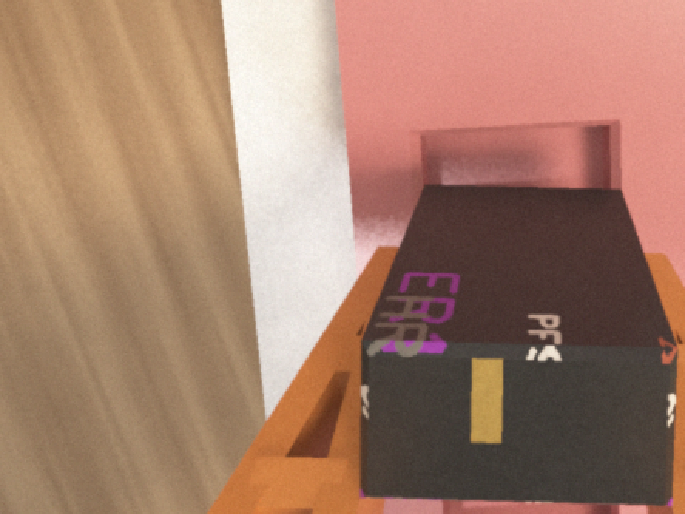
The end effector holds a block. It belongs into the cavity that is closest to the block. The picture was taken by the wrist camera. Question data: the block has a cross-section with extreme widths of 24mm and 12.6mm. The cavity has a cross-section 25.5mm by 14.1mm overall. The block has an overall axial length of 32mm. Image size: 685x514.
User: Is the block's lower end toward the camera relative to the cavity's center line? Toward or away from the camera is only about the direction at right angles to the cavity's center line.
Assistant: no
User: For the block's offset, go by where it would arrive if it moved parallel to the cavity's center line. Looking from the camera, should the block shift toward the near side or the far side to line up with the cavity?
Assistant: Near side
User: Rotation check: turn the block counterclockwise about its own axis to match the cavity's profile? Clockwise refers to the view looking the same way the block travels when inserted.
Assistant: yes
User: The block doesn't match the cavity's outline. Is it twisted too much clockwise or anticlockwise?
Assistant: clockwise
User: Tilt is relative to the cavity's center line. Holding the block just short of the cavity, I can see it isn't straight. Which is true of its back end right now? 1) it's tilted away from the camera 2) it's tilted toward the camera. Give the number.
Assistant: 2
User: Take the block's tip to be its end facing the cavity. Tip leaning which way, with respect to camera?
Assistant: Away from the camera.
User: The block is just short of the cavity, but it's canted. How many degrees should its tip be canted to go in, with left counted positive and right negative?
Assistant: +3.0°
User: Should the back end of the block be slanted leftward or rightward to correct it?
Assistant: It should be slanted rightward.
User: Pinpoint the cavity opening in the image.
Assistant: (518, 183)
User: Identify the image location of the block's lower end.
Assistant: (521, 234)
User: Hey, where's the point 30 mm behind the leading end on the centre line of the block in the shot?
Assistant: (517, 410)
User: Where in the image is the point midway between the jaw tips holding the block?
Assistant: (521, 263)
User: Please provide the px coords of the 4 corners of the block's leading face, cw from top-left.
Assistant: (431, 188), (614, 192), (611, 280), (430, 275)
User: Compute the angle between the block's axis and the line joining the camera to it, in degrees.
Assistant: 25.3 degrees
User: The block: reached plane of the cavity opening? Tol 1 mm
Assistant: no
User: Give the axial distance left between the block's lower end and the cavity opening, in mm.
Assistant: 7 mm
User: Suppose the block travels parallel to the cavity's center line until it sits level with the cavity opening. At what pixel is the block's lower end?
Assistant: (519, 204)
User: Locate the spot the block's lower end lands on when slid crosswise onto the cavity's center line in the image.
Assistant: (520, 212)
